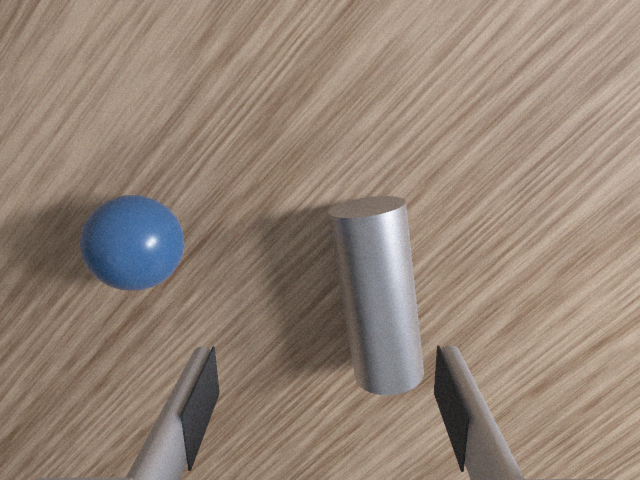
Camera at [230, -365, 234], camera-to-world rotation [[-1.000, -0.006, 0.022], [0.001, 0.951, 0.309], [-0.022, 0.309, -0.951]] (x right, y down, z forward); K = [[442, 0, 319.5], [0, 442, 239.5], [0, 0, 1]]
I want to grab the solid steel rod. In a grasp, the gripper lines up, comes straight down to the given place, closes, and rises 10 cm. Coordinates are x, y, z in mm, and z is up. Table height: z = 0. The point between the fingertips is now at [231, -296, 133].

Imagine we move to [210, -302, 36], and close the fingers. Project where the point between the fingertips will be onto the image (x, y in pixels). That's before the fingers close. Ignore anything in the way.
[373, 238]

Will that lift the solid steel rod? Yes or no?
No
